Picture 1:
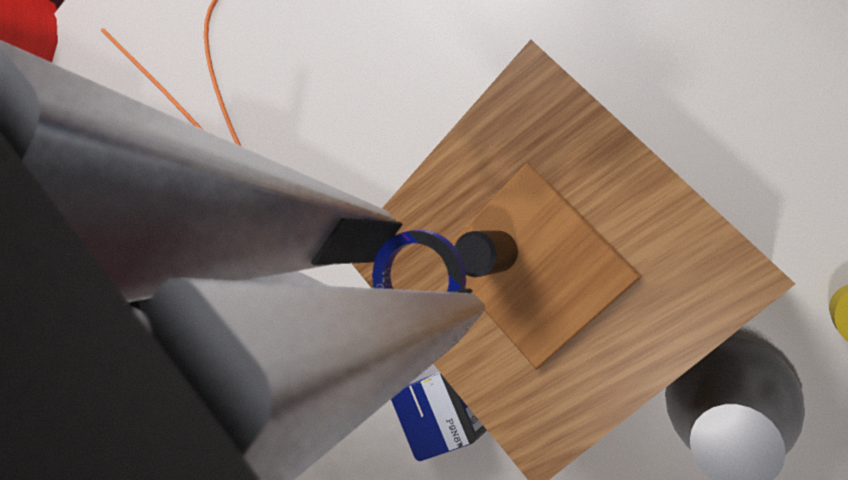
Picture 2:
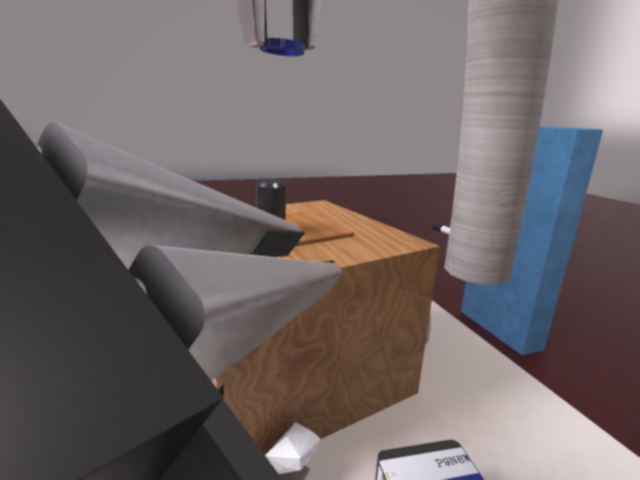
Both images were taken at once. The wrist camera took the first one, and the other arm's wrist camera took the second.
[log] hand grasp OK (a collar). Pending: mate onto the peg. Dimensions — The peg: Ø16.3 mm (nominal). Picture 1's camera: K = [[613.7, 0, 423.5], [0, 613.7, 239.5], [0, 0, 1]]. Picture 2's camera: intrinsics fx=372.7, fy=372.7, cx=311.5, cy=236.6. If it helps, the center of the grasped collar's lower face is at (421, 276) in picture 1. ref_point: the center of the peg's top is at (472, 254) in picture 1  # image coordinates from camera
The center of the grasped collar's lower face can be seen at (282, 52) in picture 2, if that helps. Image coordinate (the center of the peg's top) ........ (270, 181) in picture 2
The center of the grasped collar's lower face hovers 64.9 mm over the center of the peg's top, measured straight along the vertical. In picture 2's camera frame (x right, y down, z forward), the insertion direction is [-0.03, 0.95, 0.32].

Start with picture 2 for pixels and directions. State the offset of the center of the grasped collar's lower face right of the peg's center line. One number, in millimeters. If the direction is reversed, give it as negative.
+6.0

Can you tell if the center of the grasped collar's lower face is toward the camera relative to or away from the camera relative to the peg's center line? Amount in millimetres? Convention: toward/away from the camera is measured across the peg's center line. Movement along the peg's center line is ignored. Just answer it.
9.9 mm away

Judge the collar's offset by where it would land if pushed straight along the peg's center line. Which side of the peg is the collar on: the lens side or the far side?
the far side

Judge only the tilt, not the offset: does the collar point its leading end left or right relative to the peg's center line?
left

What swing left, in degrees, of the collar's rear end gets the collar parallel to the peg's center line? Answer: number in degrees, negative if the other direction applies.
+3.6
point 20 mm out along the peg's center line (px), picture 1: (450, 257)
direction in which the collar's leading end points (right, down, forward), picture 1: [0.38, -0.07, 0.92]
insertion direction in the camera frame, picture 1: [0.43, -0.02, 0.90]
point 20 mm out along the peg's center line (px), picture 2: (270, 143)
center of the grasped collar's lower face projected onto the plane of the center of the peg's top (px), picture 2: (281, 178)
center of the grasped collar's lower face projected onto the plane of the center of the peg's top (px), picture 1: (504, 262)

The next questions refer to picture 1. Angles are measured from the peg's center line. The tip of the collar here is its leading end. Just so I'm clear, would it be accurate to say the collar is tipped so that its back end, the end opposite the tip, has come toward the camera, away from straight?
Yes

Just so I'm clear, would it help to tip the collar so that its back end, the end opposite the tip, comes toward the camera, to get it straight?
No
